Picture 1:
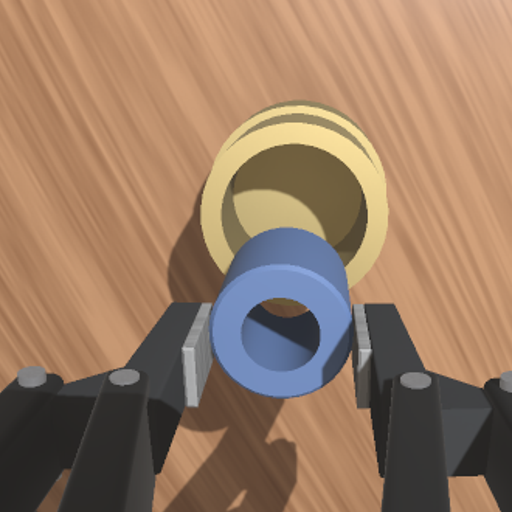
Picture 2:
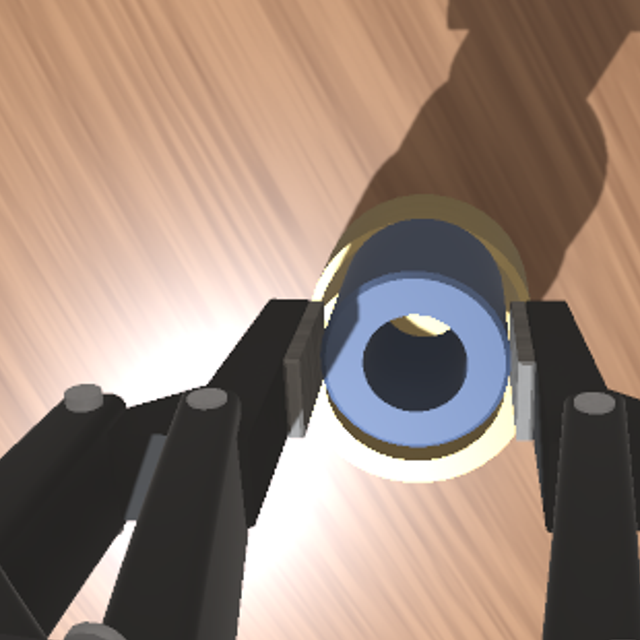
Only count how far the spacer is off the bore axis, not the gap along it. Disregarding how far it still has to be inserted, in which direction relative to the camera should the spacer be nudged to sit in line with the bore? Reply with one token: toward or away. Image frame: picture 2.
away

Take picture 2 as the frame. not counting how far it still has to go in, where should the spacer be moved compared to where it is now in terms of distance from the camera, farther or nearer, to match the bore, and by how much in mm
farther, 16.7 mm

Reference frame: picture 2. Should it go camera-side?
No.
